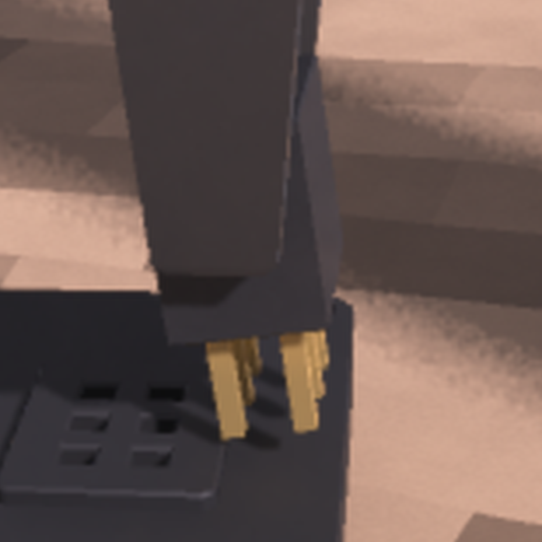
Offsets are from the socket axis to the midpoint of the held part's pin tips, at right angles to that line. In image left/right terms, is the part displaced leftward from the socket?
No

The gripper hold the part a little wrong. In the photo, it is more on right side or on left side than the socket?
Right side

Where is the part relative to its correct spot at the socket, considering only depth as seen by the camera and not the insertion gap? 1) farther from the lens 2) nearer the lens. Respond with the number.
1

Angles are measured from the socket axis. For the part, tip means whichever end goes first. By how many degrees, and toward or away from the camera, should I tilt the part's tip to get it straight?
2 degrees, away from the camera.

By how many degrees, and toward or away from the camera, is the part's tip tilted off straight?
2 degrees, toward the camera.

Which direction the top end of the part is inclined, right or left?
It is inclined to the left.
